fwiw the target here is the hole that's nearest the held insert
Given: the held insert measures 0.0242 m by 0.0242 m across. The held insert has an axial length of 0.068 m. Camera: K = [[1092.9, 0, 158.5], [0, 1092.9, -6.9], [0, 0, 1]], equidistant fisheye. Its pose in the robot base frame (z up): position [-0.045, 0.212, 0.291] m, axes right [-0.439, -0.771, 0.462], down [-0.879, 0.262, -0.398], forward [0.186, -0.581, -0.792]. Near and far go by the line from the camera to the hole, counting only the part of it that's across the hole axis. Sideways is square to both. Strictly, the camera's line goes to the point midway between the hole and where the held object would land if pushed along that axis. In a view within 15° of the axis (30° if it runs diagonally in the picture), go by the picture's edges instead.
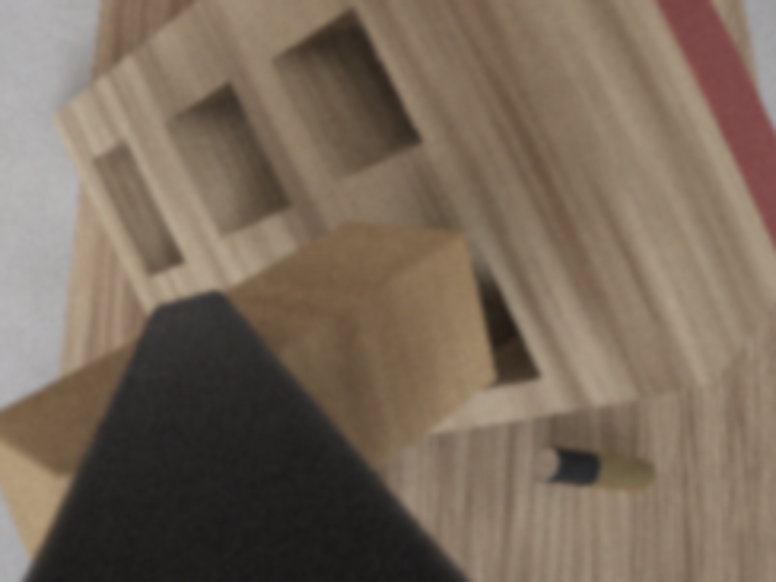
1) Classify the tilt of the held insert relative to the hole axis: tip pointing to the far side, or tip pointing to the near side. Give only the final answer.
Near side

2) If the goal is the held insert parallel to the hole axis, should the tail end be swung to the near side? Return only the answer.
Yes

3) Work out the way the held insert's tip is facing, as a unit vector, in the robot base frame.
[0.00, -1.00, 0.05]

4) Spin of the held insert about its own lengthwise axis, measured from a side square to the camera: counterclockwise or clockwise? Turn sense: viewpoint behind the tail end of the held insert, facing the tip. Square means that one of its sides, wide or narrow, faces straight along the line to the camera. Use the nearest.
Clockwise

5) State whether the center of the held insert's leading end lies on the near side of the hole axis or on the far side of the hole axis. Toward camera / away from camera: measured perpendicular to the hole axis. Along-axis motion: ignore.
Near side

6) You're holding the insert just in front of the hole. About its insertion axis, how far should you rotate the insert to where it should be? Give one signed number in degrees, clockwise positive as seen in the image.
-19°

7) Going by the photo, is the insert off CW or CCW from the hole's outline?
It's off 19° CW.

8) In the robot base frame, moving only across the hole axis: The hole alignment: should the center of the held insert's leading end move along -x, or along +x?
-x
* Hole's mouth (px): (455, 323)
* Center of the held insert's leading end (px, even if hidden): (422, 296)
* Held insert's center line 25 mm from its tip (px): (303, 375)
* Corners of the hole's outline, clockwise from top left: (374, 271), (475, 237), (543, 378), (436, 398)
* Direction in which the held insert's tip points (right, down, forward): [0.79, -0.28, 0.54]
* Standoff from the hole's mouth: 7.9 mm
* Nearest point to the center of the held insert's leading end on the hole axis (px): (424, 346)
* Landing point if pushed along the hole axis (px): (453, 274)
